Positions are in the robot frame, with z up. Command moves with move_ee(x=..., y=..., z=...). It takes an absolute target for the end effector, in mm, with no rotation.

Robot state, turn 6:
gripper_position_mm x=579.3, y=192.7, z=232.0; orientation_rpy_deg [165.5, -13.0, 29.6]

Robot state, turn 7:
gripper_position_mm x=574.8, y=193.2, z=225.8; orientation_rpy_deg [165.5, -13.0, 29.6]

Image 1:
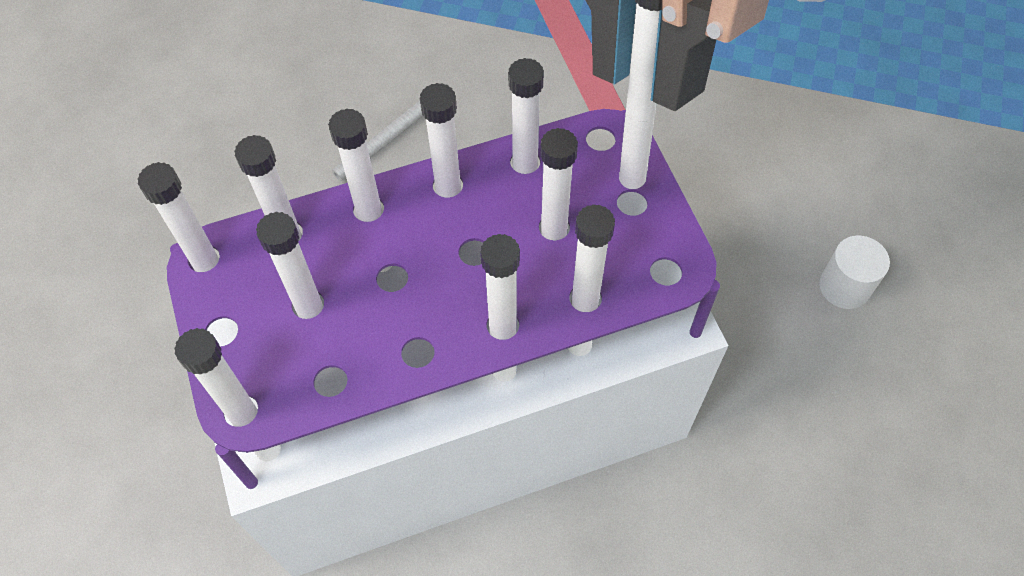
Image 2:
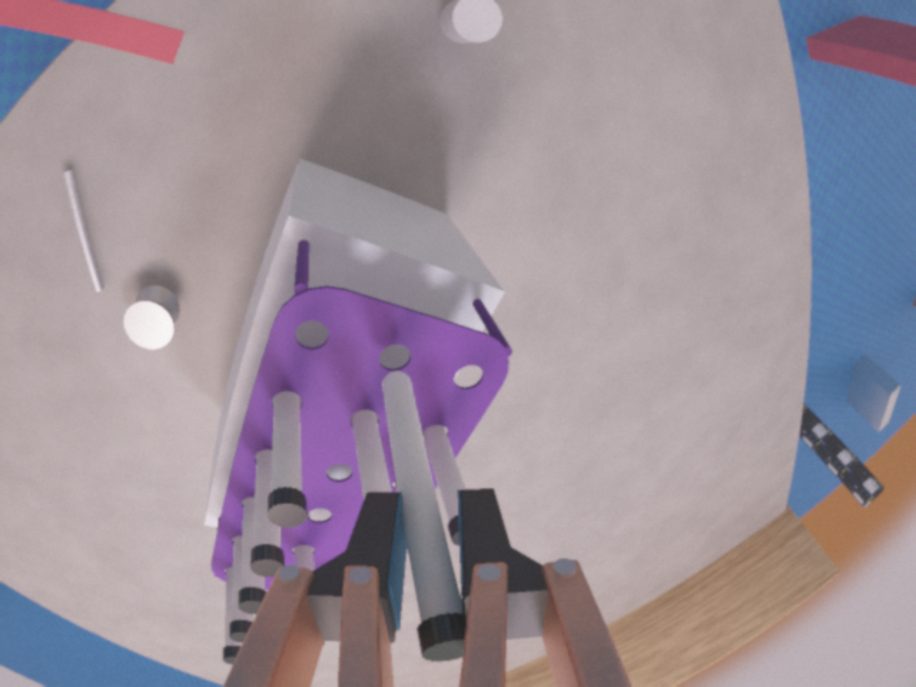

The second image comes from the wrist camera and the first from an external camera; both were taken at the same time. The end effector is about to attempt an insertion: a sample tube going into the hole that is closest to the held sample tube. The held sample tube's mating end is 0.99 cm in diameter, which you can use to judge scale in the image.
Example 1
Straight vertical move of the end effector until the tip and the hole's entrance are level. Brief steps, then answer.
Now at x=574.8, y=193.2, z=225.8
Move by x=0.0, y=0.0, z=-13.9
x: 574.8 + 0.0 = 574.8
y: 193.2 + 0.0 = 193.2
z: 225.8 - 13.9 = 211.9
Answer: move_ee(x=574.8, y=193.2, z=211.9)

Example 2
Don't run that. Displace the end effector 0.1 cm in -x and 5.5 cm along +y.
move_ee(x=573.8, y=248.2, z=225.8)

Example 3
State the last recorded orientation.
[165.5, -13.0, 29.6]

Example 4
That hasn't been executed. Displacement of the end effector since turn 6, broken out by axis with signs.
x=-4.5, y=0.5, z=-6.2
